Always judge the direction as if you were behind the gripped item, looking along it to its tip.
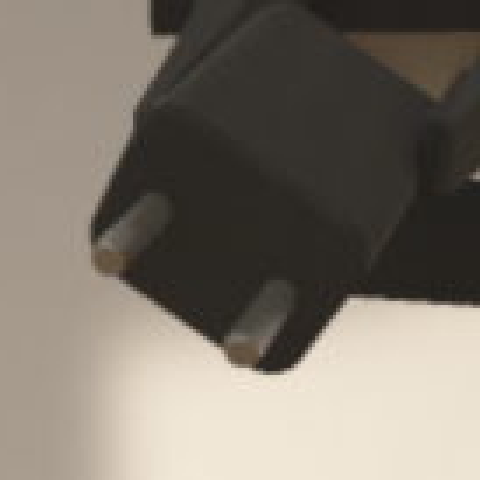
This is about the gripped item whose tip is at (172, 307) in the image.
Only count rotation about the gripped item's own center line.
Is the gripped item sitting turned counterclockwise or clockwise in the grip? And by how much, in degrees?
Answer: counterclockwise, 31.0 deg

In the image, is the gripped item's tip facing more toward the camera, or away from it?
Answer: toward
